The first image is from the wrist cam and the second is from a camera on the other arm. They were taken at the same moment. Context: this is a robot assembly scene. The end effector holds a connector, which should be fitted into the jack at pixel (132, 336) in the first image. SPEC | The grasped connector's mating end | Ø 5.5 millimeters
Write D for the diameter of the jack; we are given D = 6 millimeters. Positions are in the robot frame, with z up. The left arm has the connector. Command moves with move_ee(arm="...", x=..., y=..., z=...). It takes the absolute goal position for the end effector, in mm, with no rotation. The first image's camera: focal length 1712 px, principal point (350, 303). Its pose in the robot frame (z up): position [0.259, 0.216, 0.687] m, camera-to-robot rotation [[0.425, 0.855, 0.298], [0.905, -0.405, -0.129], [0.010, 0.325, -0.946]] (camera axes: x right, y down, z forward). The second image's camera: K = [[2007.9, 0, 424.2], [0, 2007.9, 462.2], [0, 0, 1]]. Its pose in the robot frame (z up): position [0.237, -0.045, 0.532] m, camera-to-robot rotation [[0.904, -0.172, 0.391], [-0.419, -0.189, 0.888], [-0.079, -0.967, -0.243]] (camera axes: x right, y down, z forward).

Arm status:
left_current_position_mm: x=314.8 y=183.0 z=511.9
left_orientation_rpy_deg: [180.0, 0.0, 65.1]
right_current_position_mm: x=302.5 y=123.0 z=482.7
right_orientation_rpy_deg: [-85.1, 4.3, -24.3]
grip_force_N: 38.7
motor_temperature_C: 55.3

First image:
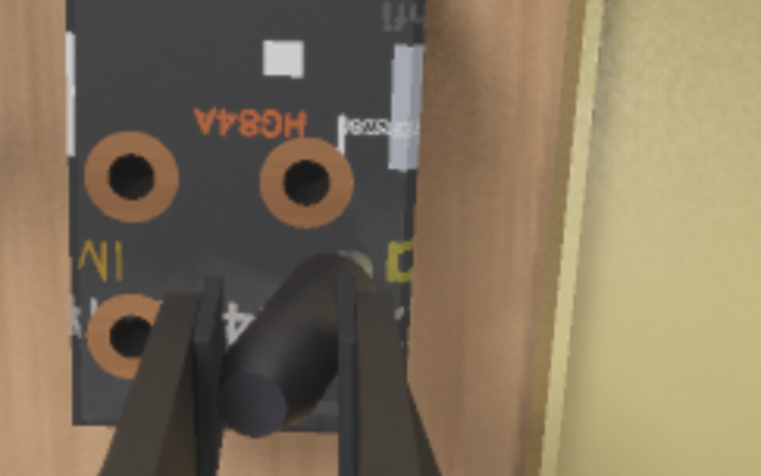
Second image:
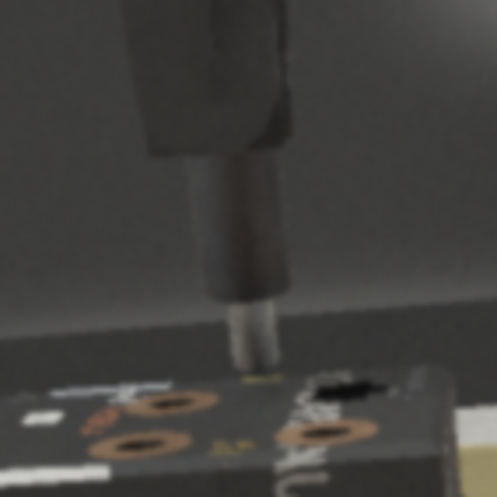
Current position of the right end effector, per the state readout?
x=302.5 y=123.0 z=482.7
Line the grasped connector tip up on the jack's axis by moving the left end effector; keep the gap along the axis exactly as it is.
move_ee(arm="left", x=311.8, y=153.3, z=511.9)
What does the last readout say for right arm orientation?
[-85.1, 4.3, -24.3]
